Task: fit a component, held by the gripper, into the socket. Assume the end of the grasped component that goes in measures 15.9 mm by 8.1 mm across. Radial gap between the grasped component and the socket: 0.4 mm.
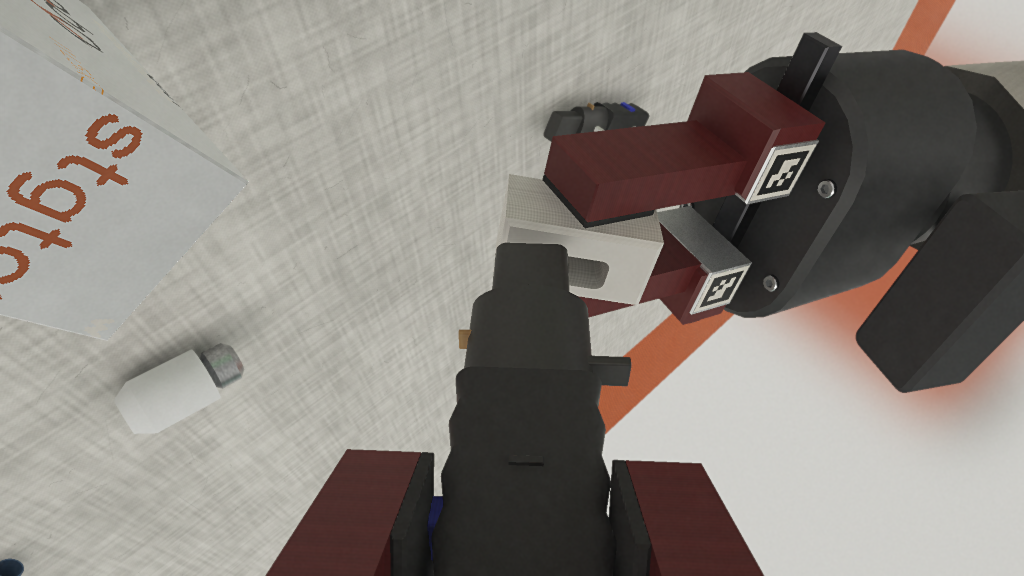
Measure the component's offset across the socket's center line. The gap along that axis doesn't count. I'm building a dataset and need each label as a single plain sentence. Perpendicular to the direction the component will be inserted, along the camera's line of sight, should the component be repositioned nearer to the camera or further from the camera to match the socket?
It should be repositioned further from the camera.
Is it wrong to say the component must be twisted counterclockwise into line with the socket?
Yes
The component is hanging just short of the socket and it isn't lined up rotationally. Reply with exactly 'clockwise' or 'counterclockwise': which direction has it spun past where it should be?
counterclockwise
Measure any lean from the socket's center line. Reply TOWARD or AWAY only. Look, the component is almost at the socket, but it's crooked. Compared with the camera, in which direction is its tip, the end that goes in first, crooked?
AWAY
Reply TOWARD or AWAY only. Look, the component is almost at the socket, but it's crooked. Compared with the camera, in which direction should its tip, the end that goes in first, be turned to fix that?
TOWARD
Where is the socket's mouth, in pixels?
(572, 271)
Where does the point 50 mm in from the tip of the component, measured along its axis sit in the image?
(526, 434)
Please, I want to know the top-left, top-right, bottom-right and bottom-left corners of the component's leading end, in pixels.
(497, 242), (566, 244), (564, 272), (498, 270)
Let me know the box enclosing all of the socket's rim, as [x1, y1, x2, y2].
[535, 252, 611, 290]
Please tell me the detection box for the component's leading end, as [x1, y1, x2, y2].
[497, 242, 566, 272]
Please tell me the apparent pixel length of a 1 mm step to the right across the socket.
4.1
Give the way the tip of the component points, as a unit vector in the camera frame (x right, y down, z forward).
[0.04, -0.61, 0.79]
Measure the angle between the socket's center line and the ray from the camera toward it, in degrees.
40°
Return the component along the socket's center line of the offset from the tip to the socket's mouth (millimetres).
6.9 mm
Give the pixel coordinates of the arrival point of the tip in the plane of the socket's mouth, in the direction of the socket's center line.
(532, 239)
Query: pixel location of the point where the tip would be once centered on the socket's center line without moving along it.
(573, 290)
